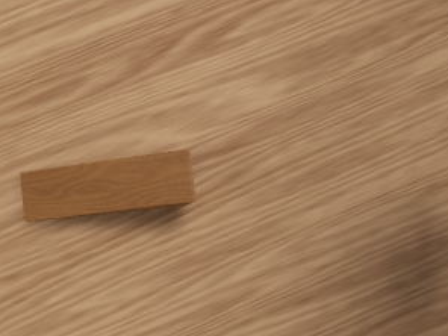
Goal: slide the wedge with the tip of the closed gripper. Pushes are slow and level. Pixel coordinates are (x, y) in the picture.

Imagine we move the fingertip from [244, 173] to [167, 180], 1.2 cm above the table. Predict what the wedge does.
It slides along with almost no turn.
